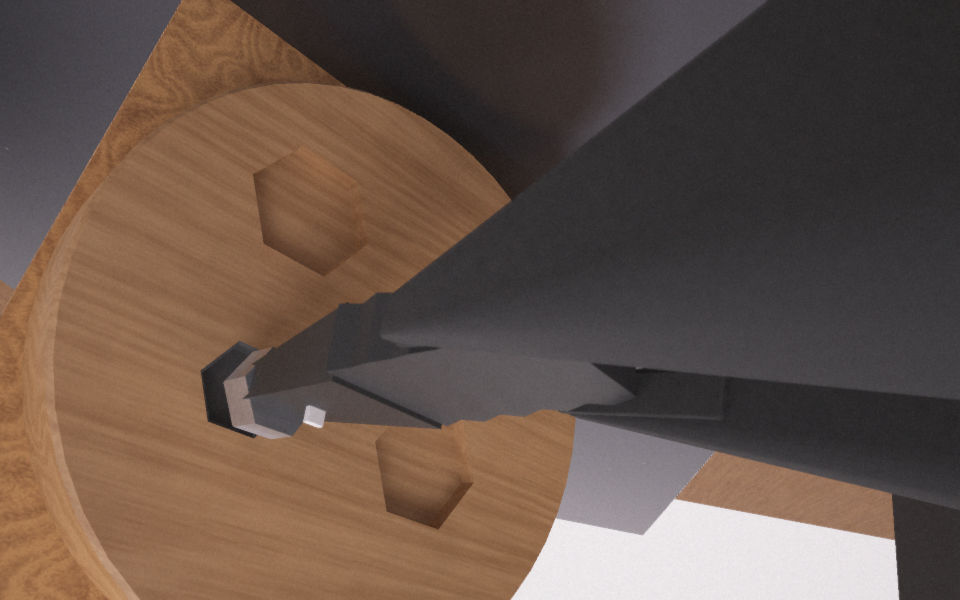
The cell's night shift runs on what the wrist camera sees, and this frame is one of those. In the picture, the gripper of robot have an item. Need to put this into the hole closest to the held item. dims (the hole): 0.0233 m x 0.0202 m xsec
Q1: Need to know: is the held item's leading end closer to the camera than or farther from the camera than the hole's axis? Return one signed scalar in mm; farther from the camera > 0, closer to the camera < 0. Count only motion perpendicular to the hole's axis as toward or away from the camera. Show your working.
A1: Tip at [258, 395], hole at [246, 389]
Gap along the axis ≈ 7.0 mm
Pushed straight in, it lands at [246, 398]
Its miss has a component of 2.0 px closer to the camera
Scale that way ≈ 3.8 px/mm
Offset = 2.0 / 3.8 = 0.5 mm
Answer: -0.5
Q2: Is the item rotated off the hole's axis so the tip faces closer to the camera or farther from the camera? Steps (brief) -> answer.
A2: Tip at [258, 395]
50 mm back along its center line: [411, 366]
If it were straight, that would be at [372, 369]
The difference has a component of 41.7 px farther from the camera
At about 4.06 px/mm, that's 41.7 / 4.06 = 10.3 mm
Its back end leans asin(10.3 / 50) = 12° that way, so its tip points closer to the camera
Answer: closer
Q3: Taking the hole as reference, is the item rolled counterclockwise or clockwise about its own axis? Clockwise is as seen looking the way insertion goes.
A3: counterclockwise
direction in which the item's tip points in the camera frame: [-0.81, 0.20, 0.56]
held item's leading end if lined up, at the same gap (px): [258, 386]
